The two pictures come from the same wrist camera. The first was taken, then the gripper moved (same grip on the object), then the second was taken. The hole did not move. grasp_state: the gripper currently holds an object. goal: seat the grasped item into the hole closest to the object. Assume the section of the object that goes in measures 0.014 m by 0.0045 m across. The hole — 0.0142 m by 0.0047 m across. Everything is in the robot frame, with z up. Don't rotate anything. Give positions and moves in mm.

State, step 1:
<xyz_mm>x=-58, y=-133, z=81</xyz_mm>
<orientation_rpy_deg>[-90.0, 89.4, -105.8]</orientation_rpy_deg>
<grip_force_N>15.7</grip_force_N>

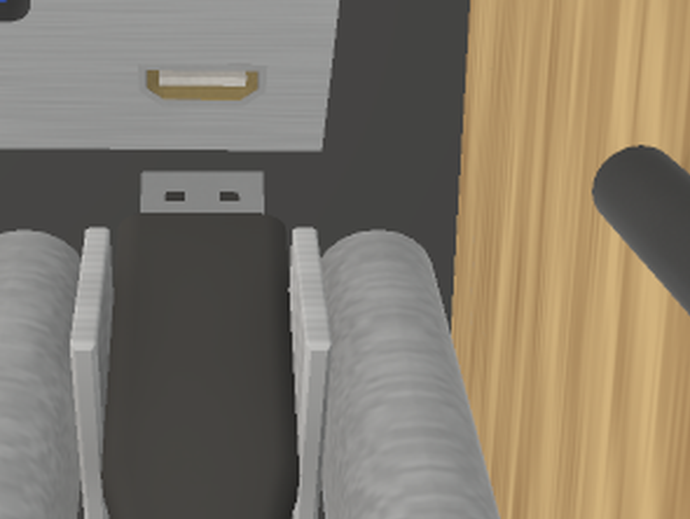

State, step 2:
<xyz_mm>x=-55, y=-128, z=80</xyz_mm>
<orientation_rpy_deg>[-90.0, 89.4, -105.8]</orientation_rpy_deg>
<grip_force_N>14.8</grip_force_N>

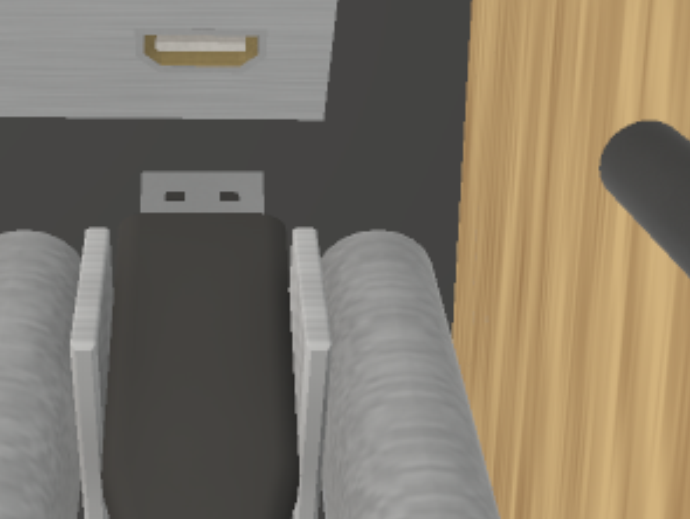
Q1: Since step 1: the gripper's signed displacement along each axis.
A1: x=3, y=5, z=-1
